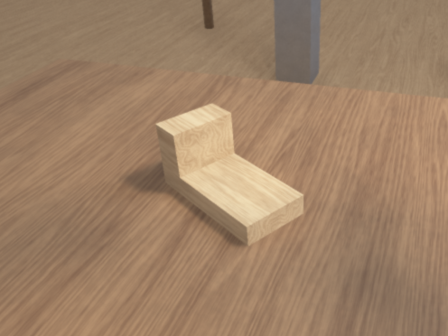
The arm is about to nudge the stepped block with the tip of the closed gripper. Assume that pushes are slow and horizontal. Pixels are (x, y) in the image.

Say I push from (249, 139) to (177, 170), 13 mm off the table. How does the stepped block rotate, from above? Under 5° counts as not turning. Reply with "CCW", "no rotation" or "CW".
CCW
